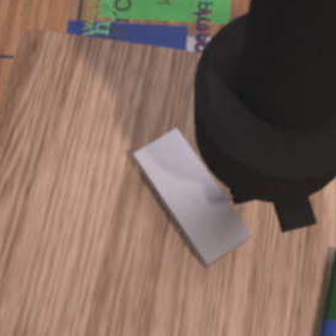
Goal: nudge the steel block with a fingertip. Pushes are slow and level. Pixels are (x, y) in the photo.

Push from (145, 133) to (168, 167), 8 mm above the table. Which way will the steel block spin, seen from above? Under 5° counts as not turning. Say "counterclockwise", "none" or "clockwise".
none

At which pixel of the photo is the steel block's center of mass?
(191, 199)
